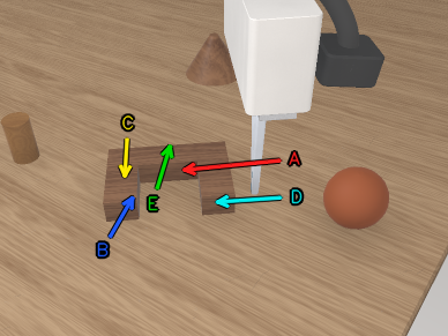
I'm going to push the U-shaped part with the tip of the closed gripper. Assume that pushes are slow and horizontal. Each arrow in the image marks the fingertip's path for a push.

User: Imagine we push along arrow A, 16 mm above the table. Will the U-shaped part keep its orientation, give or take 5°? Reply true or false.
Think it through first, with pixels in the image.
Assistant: The push goes from (279, 160) to (184, 169).
In the image, it goes mostly left.
The center of mass is at (168, 175).
The push's line passes through the center of mass.
Pushing left, through the center of mass, slides it with almost no turn.
Answer: true
